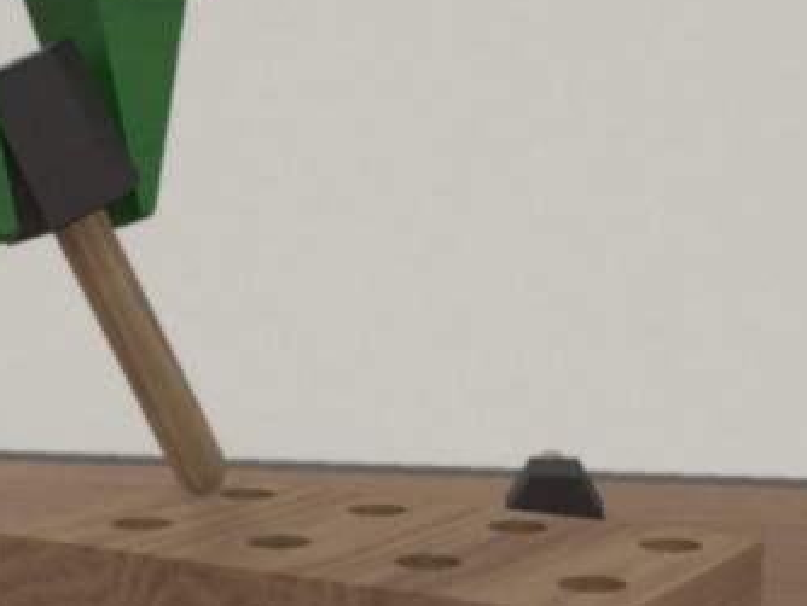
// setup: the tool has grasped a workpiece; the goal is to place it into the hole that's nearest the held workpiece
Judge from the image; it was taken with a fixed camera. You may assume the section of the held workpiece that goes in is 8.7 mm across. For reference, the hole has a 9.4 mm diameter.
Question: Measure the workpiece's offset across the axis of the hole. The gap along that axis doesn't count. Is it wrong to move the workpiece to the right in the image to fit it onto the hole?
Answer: No

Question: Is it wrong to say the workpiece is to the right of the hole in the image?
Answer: Yes

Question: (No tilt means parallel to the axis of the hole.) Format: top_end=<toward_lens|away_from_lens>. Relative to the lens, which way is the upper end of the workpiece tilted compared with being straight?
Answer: top_end=toward_lens

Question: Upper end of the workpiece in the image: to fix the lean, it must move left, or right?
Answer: right
